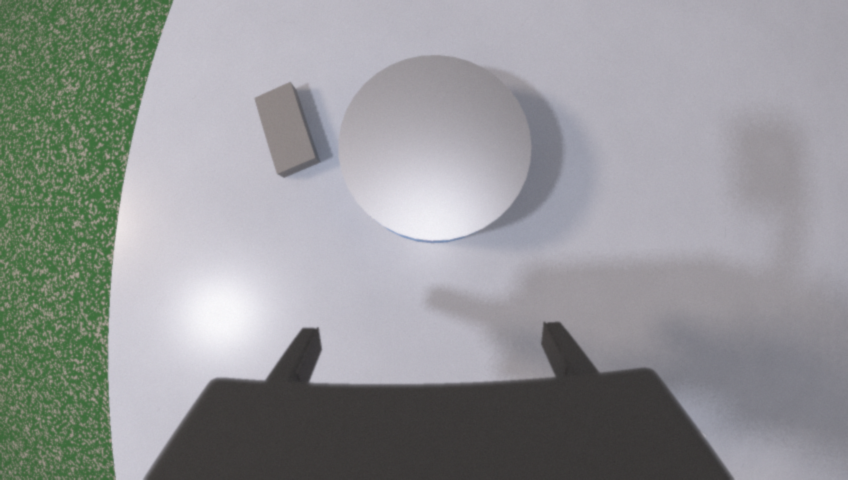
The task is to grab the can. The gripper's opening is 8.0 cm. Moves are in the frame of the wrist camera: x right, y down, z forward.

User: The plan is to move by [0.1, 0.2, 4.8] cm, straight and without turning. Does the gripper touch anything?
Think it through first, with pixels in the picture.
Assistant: Path of the gripper's tip: [431, 337] to [431, 319]
Height above the table: 6.5 cm to 1.7 cm
Nothing is in the way.
Answer: No.
